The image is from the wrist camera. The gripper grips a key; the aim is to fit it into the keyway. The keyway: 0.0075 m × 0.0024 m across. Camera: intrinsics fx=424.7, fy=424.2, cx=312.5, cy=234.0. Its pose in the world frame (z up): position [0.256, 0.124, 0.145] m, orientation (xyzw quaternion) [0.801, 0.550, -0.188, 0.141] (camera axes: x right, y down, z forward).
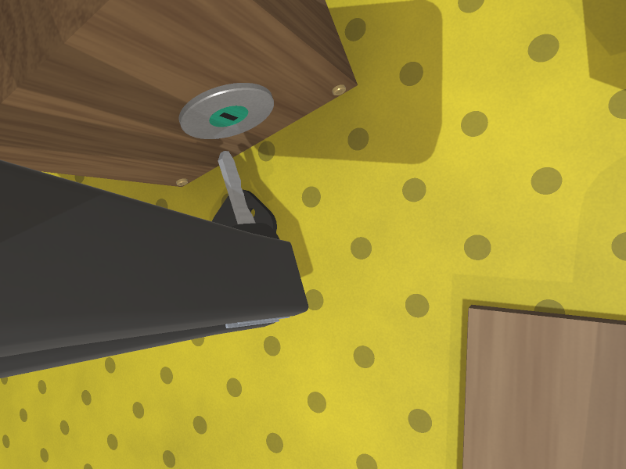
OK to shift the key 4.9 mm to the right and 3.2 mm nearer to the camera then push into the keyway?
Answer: No. Swing the key's tail end 2° nearer to the camera, pivoting on its tip. Then make that move, and slide it straight in.

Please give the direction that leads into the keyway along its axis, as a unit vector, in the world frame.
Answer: [-1.00, 0.00, 0.00]

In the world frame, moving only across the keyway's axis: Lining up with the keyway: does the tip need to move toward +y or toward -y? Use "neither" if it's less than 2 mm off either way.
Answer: +y

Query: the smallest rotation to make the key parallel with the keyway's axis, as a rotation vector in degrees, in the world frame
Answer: [0, -2, 2]

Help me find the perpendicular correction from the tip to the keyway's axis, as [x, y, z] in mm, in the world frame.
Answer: [0.0, 5.9, 0.1]

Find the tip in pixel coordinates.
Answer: [224, 152]

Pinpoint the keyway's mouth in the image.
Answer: [228, 116]

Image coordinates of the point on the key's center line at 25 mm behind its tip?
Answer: [247, 224]

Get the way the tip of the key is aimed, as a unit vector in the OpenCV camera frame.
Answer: [-0.31, -0.94, 0.11]

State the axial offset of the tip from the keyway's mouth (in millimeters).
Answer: 9.9 mm

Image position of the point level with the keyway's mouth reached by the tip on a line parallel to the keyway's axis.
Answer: [215, 125]

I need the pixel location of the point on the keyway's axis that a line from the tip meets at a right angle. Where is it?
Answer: [238, 144]

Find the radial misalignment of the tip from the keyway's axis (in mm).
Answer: 5.9 mm
